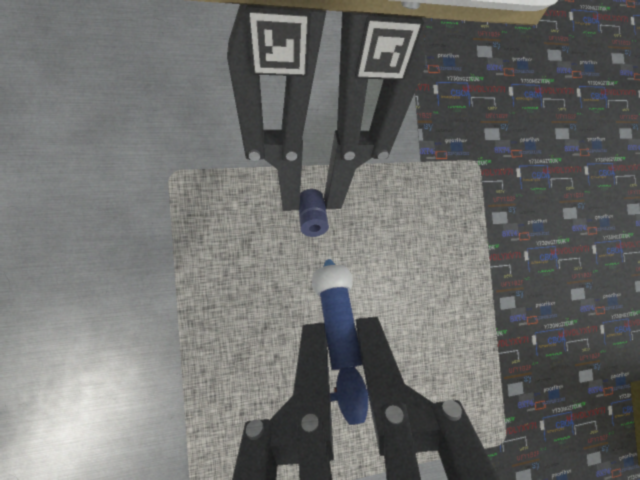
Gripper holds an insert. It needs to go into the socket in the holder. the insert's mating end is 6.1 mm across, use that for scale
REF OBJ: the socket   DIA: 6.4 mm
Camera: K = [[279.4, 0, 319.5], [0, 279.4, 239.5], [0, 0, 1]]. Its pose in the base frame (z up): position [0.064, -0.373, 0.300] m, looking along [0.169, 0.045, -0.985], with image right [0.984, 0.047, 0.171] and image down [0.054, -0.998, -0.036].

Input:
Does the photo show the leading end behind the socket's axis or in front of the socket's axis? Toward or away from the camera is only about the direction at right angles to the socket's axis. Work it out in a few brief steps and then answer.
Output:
Leading end at [328, 260], socket at [314, 228]
Gap along the axis ≈ 25.9 mm
Pushed straight in, it lands at [321, 216]
Its miss has a component of 10.4 px toward the viewer
Scale that way ≈ 1.21 px/mm
Offset = 10.4 / 1.21 = 8.6 mm
Final answer: In front
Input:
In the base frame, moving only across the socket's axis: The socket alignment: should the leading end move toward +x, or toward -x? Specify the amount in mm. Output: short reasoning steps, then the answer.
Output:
Move to the right ≈ -4.1 mm, along [0.96, 0.20, 0.18]
Move away from the viewer ≈ 8.6 mm, along [0.26, -0.53, -0.81]
x: -4.1 × 0.96 + 8.6 × 0.26 = -1.7 mm
Final answer: 1.7 mm -x
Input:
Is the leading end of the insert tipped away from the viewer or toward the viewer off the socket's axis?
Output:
Toward
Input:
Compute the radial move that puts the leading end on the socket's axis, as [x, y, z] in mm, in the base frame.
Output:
[-1.8, -5.4, -7.7]
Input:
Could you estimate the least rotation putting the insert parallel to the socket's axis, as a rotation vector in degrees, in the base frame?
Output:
[-8, -2, -2]
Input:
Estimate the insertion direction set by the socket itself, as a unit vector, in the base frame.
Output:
[-0.07, 0.82, -0.56]
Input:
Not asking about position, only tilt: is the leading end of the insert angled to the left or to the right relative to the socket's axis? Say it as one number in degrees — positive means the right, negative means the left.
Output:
-1
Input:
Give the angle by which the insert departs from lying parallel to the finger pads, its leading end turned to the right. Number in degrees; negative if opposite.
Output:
-3
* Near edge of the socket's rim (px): [314, 224]
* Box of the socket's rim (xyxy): [308, 224, 320, 232]
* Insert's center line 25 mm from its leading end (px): [338, 315]
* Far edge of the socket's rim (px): [315, 232]
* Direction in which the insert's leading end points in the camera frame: [-0.15, -0.88, 0.45]
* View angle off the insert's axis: 67°
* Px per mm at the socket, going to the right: 1.9
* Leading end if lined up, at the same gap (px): [321, 270]
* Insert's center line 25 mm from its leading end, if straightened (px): [337, 313]
